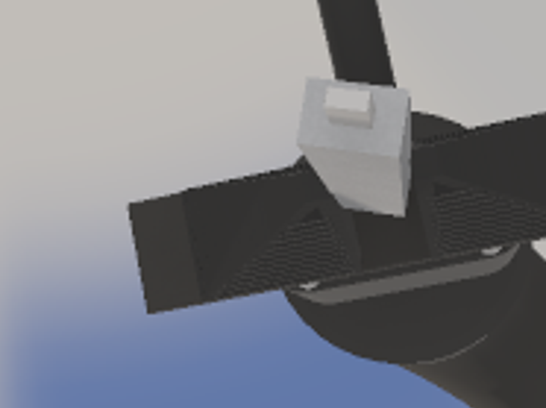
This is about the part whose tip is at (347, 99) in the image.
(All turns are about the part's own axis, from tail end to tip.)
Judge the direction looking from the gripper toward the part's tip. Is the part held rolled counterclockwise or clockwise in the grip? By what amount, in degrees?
20° counterclockwise
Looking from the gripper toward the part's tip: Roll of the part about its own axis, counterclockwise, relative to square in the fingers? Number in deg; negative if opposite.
20
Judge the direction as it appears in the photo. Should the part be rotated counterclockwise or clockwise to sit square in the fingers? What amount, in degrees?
20° counterclockwise
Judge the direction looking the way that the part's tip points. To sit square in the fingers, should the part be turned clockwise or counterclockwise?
clockwise
